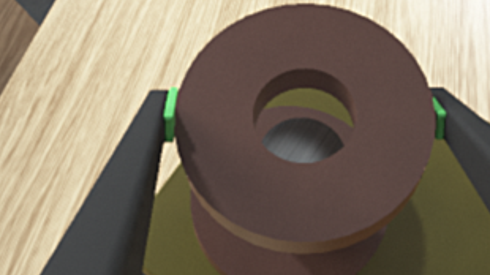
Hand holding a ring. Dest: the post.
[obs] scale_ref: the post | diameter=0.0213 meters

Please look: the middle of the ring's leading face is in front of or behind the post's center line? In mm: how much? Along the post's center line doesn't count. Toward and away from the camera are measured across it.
Behind, 1.5 mm

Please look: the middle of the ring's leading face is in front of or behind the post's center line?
Behind

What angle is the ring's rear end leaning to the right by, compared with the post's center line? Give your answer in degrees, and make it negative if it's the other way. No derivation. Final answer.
-6

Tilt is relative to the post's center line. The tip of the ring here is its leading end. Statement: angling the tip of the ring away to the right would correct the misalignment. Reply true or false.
false
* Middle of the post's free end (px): (302, 158)
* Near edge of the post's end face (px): (290, 200)
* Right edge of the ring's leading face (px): (426, 159)
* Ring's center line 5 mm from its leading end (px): (304, 123)
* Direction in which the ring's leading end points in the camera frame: [0.09, 0.55, 0.83]
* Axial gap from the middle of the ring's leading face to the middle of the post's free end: 12.9 mm
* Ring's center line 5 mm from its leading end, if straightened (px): (306, 124)
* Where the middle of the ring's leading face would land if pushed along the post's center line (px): (299, 151)
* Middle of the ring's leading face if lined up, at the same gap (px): (307, 140)
